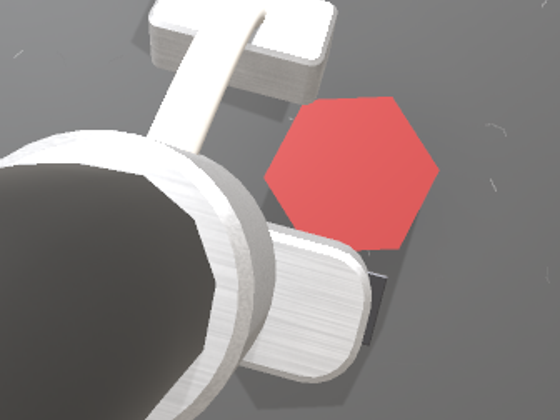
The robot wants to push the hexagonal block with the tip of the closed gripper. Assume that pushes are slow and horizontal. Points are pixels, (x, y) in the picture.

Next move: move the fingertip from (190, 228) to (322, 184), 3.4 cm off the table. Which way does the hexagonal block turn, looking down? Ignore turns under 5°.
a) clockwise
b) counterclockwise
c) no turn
c
